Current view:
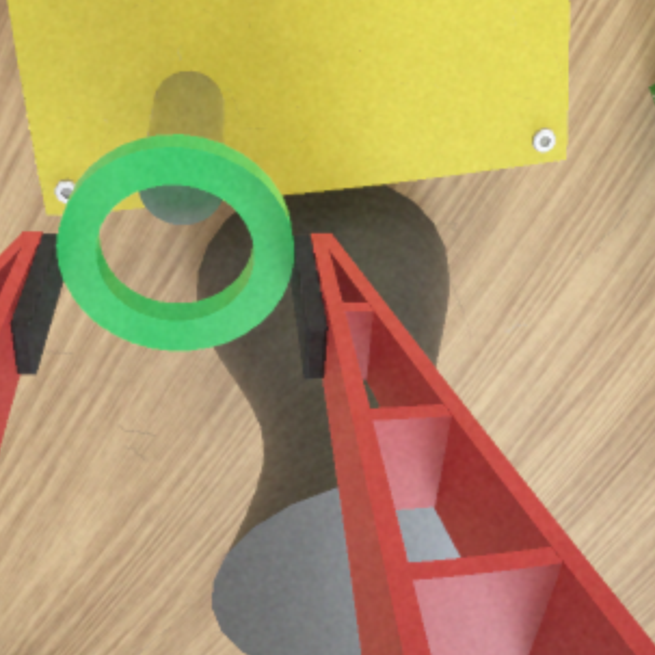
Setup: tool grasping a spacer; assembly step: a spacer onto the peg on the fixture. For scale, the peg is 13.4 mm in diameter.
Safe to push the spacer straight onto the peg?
Yes. It's lined up and straight, so slide it straight on.

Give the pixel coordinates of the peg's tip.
[181, 186]

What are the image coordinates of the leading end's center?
[176, 239]

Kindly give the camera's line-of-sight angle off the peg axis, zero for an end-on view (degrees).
26 degrees

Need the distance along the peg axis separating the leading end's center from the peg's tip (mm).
18 mm

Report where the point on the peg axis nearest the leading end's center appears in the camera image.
[176, 243]
